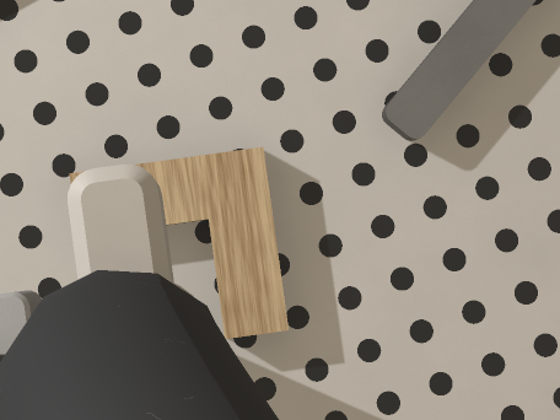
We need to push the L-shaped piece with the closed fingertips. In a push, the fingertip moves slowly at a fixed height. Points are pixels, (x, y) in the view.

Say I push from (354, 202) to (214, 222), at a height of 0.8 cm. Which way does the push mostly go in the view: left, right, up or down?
left

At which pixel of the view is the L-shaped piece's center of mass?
(200, 223)

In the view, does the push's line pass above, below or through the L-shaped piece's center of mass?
Through it

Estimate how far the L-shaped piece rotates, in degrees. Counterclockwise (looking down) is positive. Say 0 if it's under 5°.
0
